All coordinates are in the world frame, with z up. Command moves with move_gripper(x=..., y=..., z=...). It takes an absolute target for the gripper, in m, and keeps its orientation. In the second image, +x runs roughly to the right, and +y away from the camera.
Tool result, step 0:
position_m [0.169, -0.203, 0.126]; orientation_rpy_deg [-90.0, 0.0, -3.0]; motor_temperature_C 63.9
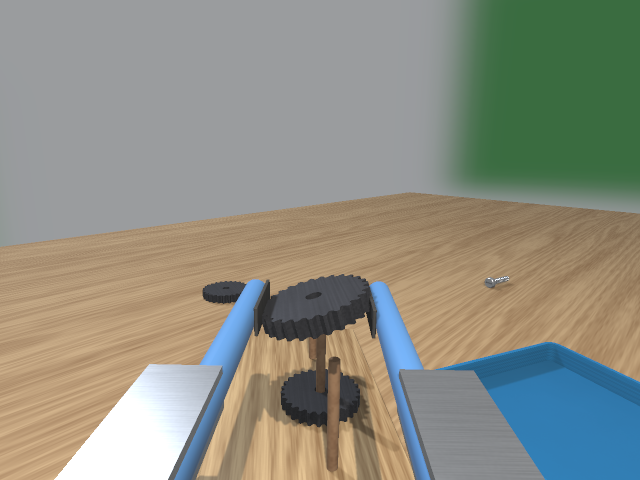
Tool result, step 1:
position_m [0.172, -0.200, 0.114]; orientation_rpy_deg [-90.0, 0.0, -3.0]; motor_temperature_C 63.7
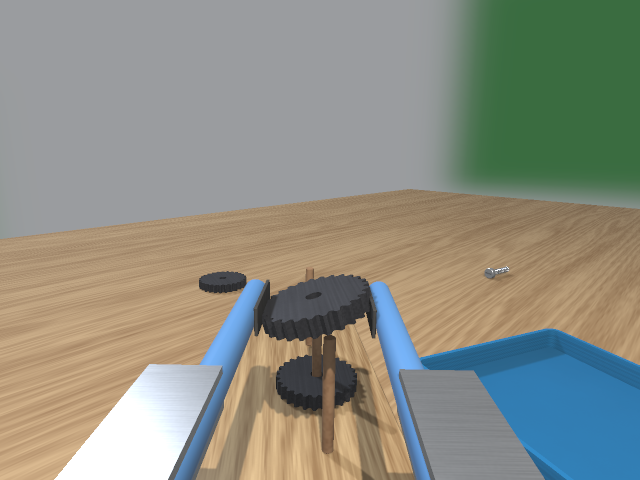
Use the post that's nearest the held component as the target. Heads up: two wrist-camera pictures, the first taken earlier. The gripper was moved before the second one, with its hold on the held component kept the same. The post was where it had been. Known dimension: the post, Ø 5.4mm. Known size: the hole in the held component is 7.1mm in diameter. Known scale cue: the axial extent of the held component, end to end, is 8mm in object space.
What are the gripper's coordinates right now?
[0.172, -0.200, 0.114]
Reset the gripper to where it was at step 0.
move_gripper(x=0.169, y=-0.203, z=0.126)
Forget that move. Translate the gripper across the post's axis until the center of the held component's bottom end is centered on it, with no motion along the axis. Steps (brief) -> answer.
Now at [0.172, -0.200, 0.114]
Move by [0.005, 0.002, 0.000]
x: 0.172 + 0.005 = 0.177
y: -0.200 + 0.002 = -0.198
z: 0.114 + 0.000 = 0.114
Final answer: move_gripper(x=0.177, y=-0.198, z=0.114)
